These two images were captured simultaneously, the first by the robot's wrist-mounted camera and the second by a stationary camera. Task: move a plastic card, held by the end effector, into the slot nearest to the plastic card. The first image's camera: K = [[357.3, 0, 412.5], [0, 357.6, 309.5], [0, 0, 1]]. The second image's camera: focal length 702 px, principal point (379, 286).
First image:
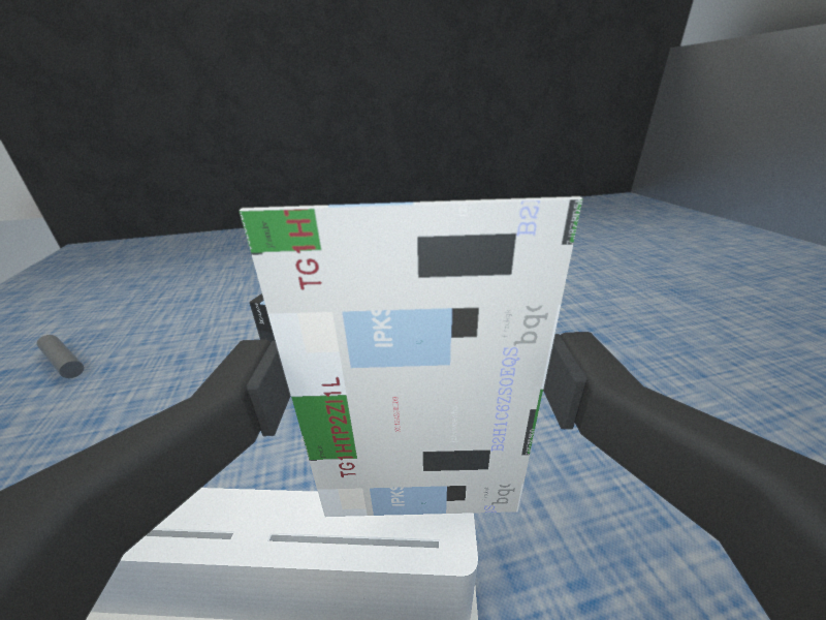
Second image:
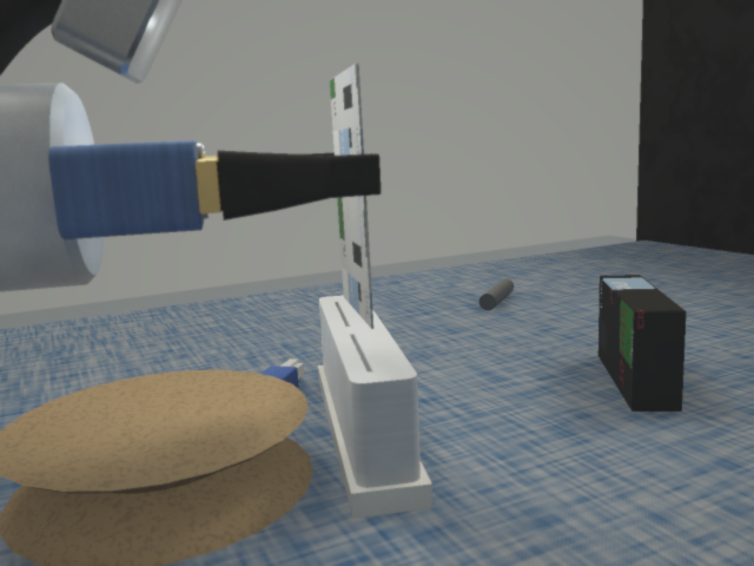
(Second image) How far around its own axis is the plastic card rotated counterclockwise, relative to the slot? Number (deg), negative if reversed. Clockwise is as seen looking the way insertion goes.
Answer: 3

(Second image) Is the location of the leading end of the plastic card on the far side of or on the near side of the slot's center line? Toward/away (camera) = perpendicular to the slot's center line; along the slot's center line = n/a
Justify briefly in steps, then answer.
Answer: The second image: lower end at (357, 312), slot at (360, 350)
The first image: lower end at (421, 513), slot at (353, 540)
Let g be the gap along the axis, d the offset away from the second image's camera, and s the offset to the right in the second image
s ≈ -0.3 mm
In the second image it looks 14.5 mm out along the axis: 0.96 g + 0.29 d = 14.5
In the first image it looks 19.4 mm across the axis (right is positive): -0.87 d + 0.49 s = 19.4
Solving: g = 21.9 mm, d = -22.5 mm
Final answer: near side
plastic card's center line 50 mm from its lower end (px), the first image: (416, 377)
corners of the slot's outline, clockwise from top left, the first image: (272, 534), (437, 540), (437, 547), (270, 540)
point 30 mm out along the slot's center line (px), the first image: (341, 483)
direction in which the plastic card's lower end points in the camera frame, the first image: [0.03, 0.86, 0.51]
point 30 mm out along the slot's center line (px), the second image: (356, 279)
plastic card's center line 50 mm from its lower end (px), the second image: (349, 176)
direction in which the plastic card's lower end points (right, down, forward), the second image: [0.05, 0.98, 0.20]
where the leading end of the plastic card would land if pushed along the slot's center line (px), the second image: (360, 368)
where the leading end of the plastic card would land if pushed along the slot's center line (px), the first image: (422, 553)
